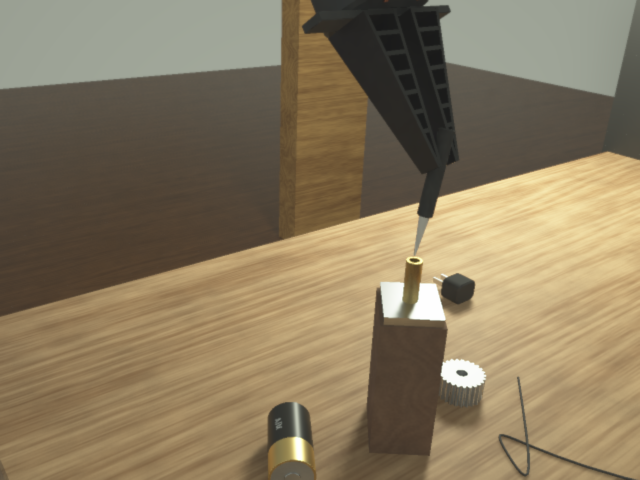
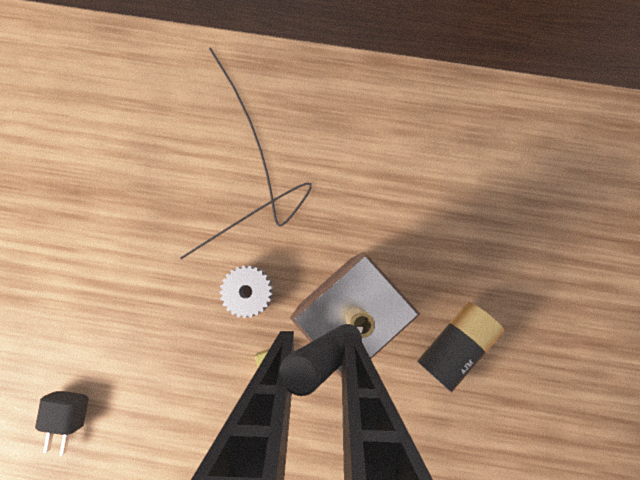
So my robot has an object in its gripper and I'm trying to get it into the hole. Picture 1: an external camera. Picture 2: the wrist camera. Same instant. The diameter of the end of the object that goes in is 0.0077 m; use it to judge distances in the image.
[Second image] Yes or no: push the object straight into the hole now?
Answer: No. Tilt the object's rear end 16 deg to the right, pivoting on its tip. Shift the object 0.09 cm to the right and 0.12 cm toward the top of the picture. Then guide it straight in.
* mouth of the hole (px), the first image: (414, 260)
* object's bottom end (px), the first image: (414, 255)
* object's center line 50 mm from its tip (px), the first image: (432, 185)
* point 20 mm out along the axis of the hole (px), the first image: (417, 234)
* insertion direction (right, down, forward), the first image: [-0.04, 0.91, 0.42]
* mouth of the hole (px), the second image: (362, 325)
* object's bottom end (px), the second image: (361, 328)
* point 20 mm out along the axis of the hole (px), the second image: (367, 330)
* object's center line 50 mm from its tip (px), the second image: (334, 347)
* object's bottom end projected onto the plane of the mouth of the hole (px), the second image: (360, 327)
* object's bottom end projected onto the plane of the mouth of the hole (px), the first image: (413, 259)
